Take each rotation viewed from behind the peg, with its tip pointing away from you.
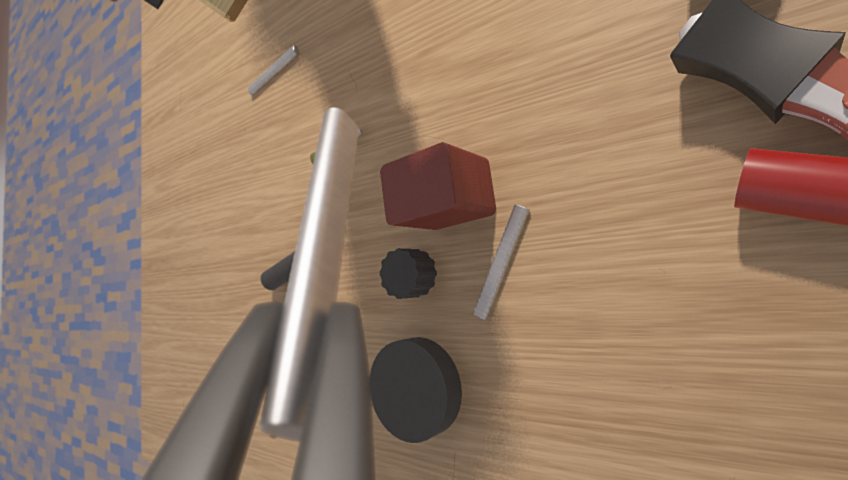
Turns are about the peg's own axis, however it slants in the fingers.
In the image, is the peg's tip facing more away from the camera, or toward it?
away
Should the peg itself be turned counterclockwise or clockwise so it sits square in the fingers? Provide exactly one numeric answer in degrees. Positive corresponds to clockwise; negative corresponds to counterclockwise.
+31.7
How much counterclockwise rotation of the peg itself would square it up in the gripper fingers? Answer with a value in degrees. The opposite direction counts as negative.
-31.7
